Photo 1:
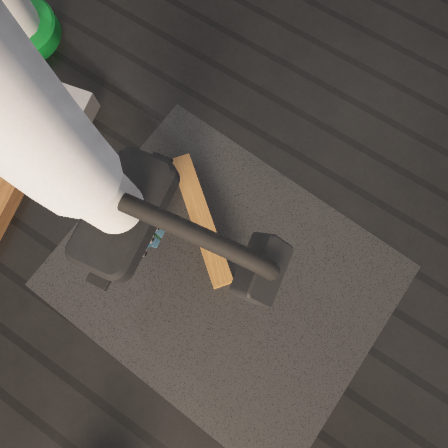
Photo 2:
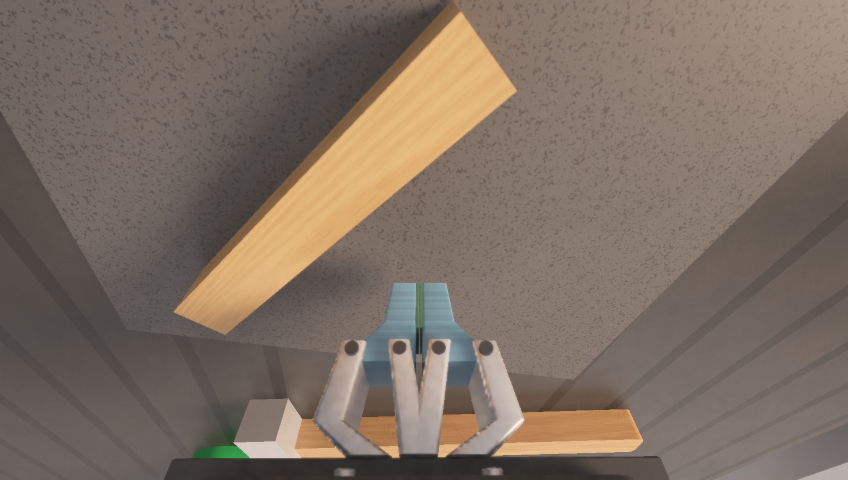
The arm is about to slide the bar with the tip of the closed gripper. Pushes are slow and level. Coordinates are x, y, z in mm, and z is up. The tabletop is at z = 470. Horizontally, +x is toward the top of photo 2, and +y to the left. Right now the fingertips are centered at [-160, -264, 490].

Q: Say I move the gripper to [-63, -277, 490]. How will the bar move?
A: It slides, and turns counterclockwise by about 15° (seen from above).

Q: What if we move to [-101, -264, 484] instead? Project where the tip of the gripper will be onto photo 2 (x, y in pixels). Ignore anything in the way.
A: [417, 155]
